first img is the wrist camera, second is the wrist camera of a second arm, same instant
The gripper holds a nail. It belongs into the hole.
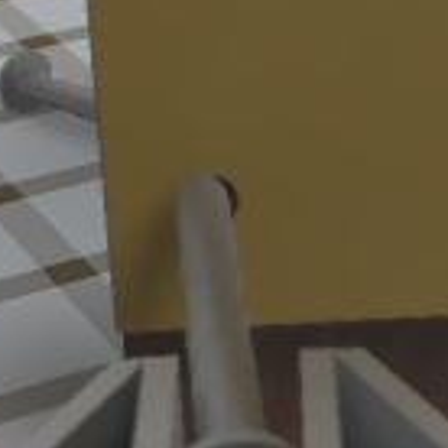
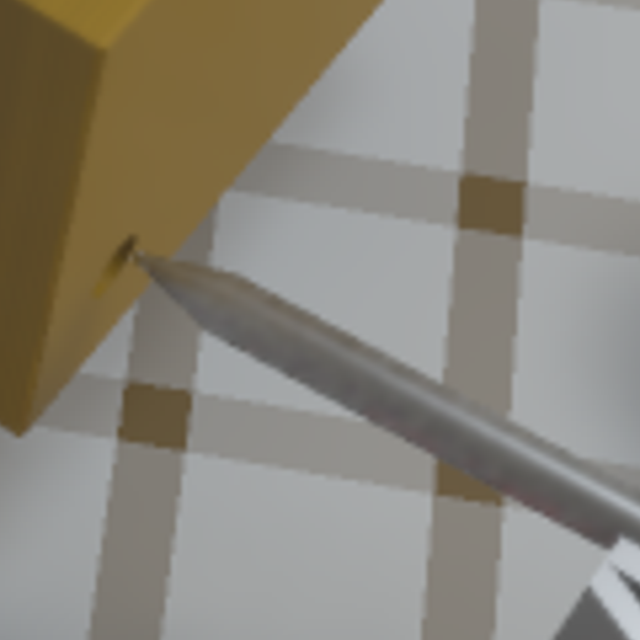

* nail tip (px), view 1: (196, 166)
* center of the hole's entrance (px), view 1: (208, 202)
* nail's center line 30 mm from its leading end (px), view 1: (224, 382)
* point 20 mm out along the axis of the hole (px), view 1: (202, 340)
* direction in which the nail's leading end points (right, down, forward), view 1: [-0.14, -0.38, 0.92]
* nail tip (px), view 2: (134, 255)
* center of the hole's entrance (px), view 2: (114, 266)
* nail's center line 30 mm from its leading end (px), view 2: (607, 511)
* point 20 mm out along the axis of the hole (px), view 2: (403, 452)
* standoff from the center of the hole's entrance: 0.001 m
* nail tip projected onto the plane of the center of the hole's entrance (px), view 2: (115, 243)
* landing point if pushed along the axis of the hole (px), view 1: (196, 158)
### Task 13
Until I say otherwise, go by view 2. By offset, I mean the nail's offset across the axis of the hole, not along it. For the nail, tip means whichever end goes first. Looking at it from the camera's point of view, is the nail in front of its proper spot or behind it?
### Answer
front
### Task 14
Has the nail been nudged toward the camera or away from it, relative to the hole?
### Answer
Toward it
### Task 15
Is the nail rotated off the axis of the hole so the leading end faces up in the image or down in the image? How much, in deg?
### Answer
down, 4°
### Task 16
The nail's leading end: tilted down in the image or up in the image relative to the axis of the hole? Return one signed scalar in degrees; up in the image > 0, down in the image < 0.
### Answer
-4
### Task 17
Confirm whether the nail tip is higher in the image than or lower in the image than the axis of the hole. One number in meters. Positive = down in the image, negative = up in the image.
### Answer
-0.001
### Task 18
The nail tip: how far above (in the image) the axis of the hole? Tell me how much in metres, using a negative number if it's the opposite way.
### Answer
0.001
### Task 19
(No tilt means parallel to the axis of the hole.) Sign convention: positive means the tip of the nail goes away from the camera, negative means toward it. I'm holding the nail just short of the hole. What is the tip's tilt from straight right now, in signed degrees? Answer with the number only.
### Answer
-2
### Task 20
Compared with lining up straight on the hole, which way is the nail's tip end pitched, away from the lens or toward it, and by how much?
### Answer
Toward the lens, 2°
